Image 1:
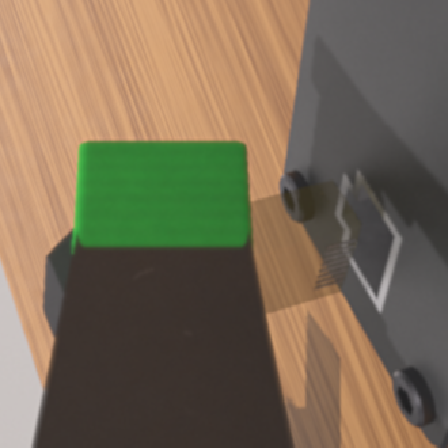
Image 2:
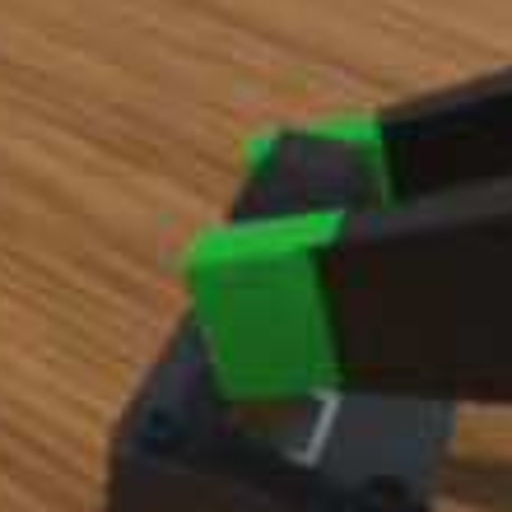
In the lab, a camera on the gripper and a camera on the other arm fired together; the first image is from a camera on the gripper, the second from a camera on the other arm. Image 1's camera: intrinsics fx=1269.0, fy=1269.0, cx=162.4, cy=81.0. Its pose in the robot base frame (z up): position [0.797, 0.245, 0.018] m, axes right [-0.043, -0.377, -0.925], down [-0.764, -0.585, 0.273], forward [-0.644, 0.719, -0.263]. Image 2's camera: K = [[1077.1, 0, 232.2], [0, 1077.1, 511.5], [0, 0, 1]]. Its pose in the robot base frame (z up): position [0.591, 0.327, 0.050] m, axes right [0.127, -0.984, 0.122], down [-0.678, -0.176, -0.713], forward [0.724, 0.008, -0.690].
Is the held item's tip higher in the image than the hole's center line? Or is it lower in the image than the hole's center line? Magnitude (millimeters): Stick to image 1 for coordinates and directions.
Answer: 1.7 mm higher
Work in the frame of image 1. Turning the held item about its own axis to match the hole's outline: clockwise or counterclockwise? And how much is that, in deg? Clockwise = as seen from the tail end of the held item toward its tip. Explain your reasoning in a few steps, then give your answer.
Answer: Across its tip, its midline runs from [319, 206] to [357, 266]
Matched to the hole, that would run from [320, 205] to [357, 268]
So it's rolled about 3° counterclockwise
=> 3° clockwise
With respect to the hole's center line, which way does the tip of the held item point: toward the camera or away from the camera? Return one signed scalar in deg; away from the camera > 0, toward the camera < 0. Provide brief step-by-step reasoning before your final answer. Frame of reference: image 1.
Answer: If it were straight, the held item would be seen about 69° from end-on
It's seen about 64° from end-on
Its tail end leans 69 - 64 = 5° toward the camera, so its tip points away from the camera
=> 5
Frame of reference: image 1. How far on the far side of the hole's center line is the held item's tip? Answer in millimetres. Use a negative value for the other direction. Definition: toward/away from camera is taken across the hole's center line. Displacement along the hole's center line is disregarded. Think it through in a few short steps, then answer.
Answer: Image 1: tip at [338, 236], hole at [369, 242]
Image 2: tip at [261, 412], hole at [290, 419]
Let g be the gap along the axis, d the offset away from image 1's camera, and s the offset downward in image 1
s ≈ -1.7 mm
In image 1 it looks 3.0 mm out along the axis: 0.93 g + 0.37 d = 3.0
In image 2 it looks 0.1 mm out along the axis: 0.79 g - 0.5 d - 0.37 s = 0.1
Solving: g = 1.7 mm, d = 3.8 mm
=> 3.8
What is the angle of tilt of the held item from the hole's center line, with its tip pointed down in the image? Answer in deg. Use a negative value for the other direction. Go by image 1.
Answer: 3
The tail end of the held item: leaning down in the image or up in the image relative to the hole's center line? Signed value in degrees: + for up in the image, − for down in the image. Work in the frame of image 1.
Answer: 3
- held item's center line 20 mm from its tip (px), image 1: [170, 283]
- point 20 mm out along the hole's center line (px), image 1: [197, 302]
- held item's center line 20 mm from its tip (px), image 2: [292, 260]
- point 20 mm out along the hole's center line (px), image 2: [319, 279]
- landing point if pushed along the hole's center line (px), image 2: [259, 423]
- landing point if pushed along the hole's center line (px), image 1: [352, 231]
